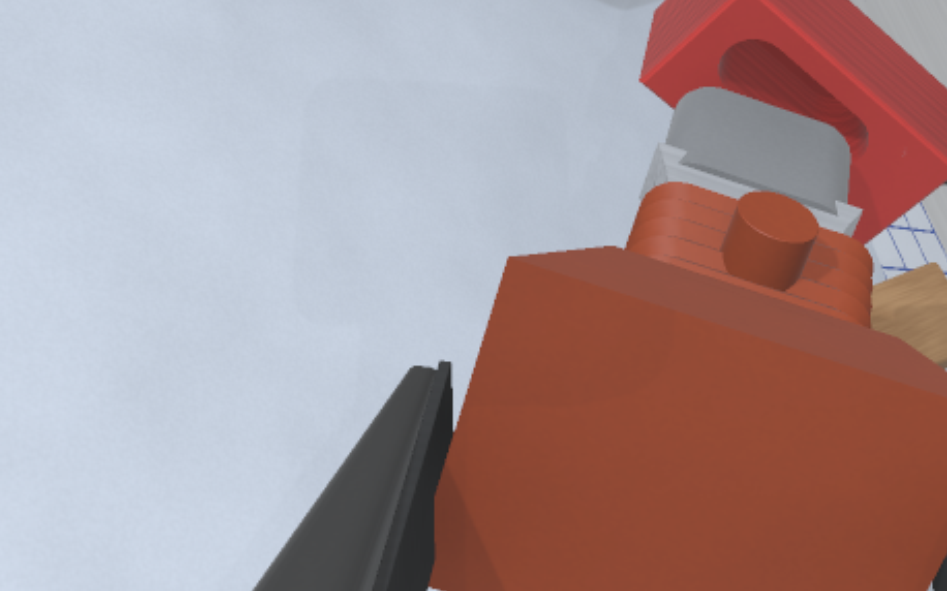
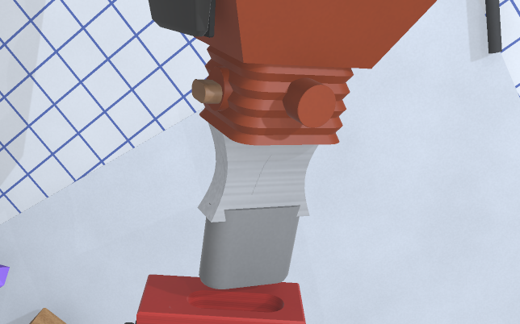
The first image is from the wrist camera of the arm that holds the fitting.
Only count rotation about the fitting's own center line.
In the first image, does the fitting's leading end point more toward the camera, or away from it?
away
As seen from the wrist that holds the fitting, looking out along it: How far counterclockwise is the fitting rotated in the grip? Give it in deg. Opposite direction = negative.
-14
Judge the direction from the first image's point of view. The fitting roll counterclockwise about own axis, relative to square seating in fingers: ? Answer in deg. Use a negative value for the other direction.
-14
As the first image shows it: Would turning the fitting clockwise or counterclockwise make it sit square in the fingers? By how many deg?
14° counterclockwise
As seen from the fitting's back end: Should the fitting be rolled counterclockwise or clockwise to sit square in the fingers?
counterclockwise
